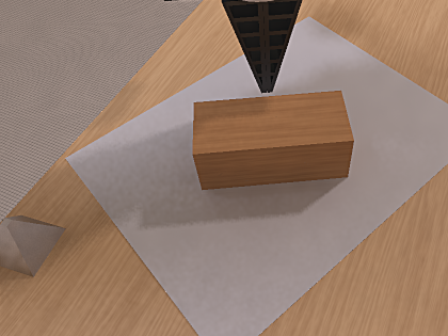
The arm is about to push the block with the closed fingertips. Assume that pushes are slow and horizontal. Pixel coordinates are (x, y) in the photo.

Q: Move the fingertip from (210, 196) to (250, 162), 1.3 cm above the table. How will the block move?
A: It slides, and turns clockwise by about 10° (seen from above).
